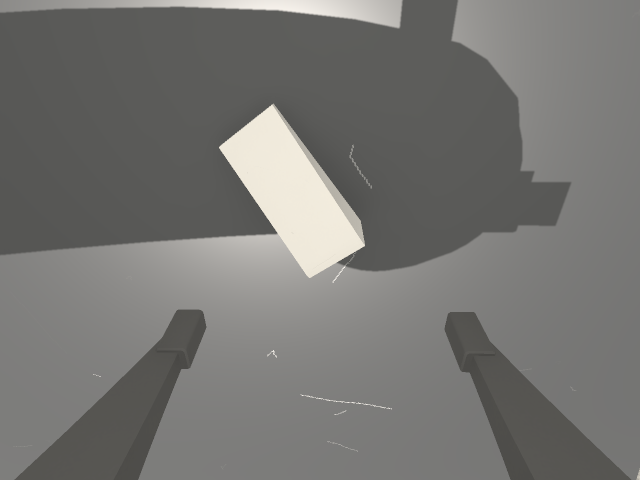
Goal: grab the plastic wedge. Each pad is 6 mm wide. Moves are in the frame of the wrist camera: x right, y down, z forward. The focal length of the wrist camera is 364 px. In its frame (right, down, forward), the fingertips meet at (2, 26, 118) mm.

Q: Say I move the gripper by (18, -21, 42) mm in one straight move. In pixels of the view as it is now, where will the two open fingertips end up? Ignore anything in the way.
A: (276, 251) and (454, 252)

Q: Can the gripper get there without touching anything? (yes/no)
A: yes

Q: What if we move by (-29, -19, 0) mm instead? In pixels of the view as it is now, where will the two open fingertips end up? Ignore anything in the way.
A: (116, 260) and (356, 262)

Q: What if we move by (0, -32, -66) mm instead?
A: (61, 199) and (607, 201)
